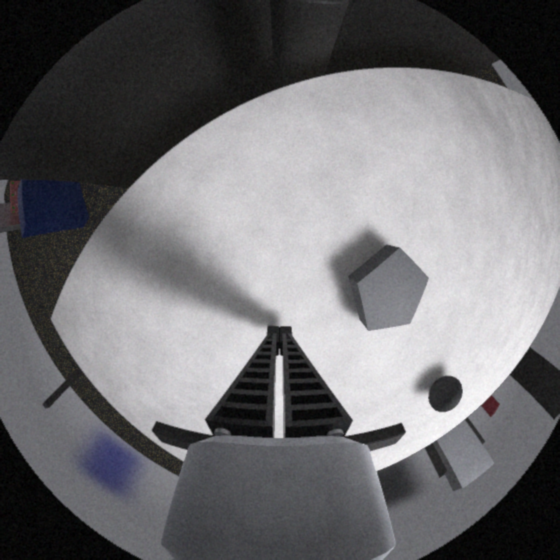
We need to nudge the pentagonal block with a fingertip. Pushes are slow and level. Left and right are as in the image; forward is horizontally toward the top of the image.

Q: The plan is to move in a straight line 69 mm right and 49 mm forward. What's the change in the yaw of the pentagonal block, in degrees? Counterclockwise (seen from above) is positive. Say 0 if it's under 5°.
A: -41
